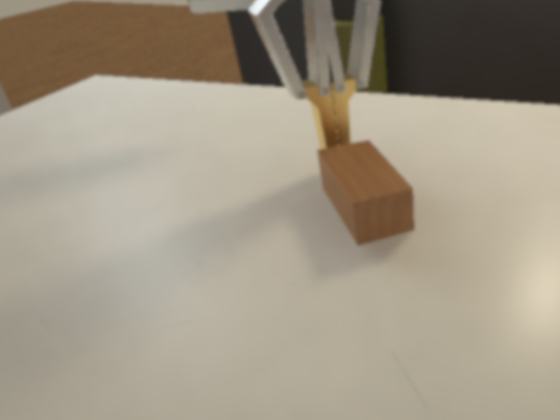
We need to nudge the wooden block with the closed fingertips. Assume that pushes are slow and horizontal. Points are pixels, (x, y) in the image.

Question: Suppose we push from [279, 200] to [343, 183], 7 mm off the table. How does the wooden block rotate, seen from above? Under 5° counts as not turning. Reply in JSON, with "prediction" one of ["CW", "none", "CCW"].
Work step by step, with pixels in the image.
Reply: In the image, it goes mostly right.
The center of mass is at [363, 188]. Projected to the push's height, it's at [364, 199].
The push's line passes above the center of mass.
Pushing right, above the center of mass, turns it clockwise.
Answer: {"prediction": "CW"}
